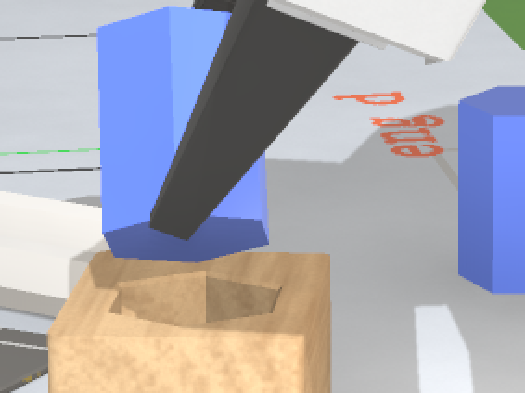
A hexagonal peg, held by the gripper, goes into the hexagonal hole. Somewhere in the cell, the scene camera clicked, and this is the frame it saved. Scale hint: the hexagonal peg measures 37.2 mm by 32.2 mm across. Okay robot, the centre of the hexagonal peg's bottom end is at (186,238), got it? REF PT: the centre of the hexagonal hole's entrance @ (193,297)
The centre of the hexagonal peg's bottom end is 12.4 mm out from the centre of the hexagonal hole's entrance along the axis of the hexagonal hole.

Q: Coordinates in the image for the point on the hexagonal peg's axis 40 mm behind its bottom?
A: (180,54)
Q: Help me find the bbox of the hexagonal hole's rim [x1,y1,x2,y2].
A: [108, 273, 276, 323]
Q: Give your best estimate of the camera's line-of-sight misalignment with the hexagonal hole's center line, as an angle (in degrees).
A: 73.5 deg
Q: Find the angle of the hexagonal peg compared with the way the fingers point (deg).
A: 62.6 deg
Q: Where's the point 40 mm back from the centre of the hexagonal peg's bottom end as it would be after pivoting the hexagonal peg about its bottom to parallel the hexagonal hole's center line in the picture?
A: (185,47)
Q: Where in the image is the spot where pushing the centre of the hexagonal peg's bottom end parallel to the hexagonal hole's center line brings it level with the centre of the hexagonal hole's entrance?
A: (187,297)
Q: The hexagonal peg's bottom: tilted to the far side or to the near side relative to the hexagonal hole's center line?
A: near side
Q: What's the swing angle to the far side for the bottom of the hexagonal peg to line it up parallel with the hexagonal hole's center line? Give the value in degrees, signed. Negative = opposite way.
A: 31.5
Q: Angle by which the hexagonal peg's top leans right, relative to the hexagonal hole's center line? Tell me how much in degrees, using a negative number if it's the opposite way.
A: -1.6
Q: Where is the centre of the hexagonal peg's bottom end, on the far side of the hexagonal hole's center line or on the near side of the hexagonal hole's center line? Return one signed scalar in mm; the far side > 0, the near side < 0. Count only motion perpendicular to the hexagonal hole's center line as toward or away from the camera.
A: 0.2
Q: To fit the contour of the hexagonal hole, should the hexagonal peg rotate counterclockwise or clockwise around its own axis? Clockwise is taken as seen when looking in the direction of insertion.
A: clockwise
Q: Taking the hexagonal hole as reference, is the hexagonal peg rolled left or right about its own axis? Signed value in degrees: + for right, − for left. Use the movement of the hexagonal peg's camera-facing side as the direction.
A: 2.1
